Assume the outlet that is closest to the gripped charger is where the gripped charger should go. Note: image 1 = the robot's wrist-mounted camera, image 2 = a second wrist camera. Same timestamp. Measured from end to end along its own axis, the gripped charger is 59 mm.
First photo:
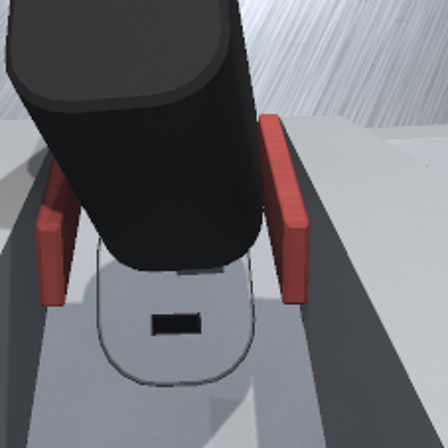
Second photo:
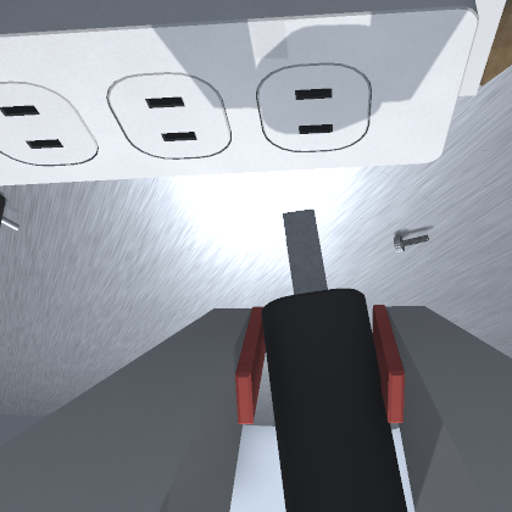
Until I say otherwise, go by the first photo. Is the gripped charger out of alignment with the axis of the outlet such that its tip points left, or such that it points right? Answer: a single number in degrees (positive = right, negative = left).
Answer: 7

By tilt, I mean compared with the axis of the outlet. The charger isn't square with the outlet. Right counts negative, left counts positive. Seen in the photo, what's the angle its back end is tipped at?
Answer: 7°

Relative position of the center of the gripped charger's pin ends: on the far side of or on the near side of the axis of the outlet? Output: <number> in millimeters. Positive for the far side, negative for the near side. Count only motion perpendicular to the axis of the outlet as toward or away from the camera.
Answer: 0.1

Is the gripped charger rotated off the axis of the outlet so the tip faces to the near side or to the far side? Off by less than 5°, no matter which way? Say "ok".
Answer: ok

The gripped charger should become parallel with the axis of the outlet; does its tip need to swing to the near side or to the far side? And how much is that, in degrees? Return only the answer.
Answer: Far side, 3°
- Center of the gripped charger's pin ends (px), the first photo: x=199, y=225
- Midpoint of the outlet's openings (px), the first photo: x=174, y=284
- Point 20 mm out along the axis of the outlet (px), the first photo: x=170, y=247
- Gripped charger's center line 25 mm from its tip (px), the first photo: x=173, y=146
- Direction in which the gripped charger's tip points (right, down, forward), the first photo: [0.17, 0.55, 0.82]
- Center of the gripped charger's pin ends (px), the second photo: x=299, y=225
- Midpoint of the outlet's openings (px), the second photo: x=314, y=112
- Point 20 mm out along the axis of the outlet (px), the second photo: x=318, y=187
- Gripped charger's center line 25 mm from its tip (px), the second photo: x=317, y=342
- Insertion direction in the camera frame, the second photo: [-0.03, -0.90, 0.43]
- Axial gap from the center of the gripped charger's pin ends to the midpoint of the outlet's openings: 28.7 mm
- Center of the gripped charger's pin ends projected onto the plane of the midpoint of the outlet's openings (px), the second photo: x=296, y=113
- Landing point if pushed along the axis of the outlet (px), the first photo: x=200, y=283
